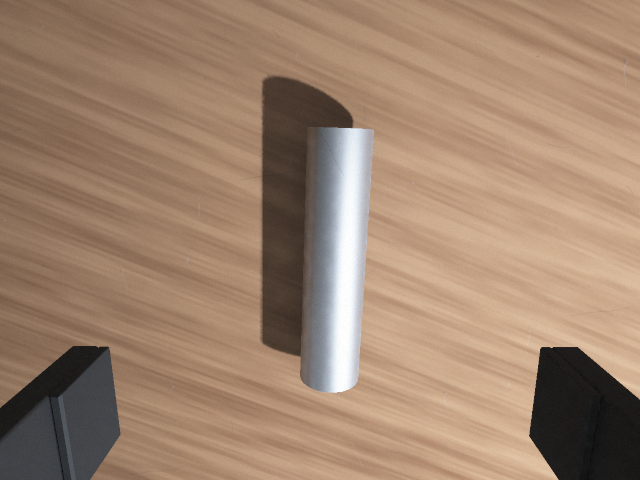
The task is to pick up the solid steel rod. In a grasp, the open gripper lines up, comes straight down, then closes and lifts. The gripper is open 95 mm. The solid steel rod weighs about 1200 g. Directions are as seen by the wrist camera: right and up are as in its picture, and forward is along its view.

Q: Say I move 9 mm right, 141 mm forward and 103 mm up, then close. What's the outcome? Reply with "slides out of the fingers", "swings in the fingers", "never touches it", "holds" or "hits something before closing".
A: swings in the fingers

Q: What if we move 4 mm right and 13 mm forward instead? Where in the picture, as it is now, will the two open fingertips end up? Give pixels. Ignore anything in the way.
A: (154, 374) and (525, 375)

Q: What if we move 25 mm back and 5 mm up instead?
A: (48, 410) and (605, 412)
